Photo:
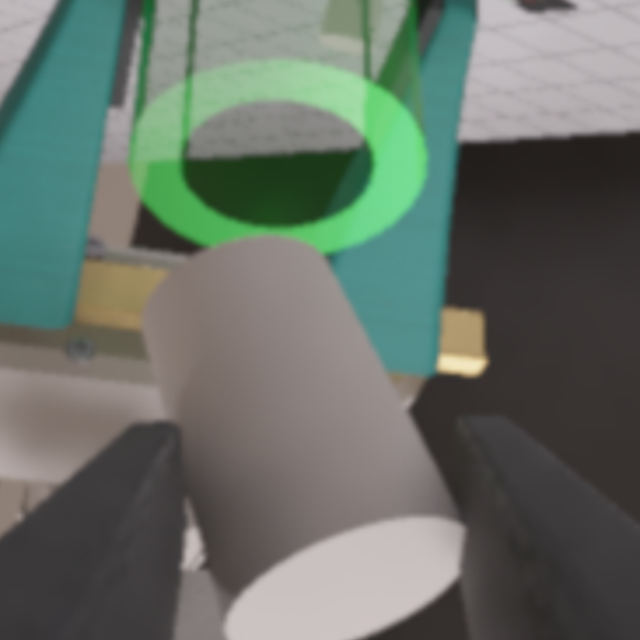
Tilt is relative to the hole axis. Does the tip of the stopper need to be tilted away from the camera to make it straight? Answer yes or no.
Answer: no
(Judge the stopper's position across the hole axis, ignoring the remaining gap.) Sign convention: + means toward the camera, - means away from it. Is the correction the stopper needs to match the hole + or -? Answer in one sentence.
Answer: The correction is -.
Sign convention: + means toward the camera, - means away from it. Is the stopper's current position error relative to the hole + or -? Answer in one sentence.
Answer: The error is +.
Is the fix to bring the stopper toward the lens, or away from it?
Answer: Away from the lens, 3 mm.
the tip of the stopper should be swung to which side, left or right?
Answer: right
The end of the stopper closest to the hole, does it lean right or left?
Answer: It leans left.
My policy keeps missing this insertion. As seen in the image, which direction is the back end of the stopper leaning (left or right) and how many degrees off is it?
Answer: Right, 19 degrees
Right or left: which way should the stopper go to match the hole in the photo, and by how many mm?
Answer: Right, 4 mm
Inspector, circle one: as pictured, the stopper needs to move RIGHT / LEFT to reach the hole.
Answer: Right
